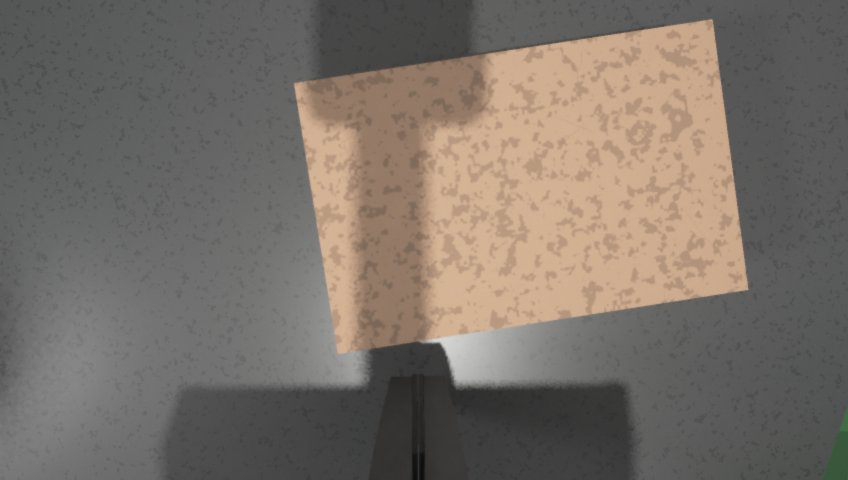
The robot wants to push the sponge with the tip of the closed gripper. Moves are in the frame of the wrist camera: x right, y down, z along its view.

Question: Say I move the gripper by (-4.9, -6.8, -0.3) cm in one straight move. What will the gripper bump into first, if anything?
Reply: The sponge

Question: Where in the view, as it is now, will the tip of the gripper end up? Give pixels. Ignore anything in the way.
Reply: (226, 136)

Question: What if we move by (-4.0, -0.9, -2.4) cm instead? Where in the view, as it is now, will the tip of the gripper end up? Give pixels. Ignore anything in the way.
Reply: (233, 388)

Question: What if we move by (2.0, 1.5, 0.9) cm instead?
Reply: (491, 444)
